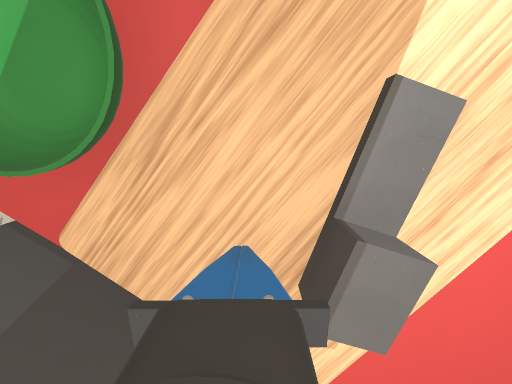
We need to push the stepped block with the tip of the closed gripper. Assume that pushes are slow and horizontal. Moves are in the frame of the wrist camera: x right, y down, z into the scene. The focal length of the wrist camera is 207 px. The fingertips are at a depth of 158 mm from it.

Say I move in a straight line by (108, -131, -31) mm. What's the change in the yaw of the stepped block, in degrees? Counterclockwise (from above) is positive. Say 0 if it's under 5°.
0

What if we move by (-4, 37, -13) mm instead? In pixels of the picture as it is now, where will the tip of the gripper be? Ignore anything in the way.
(234, 305)
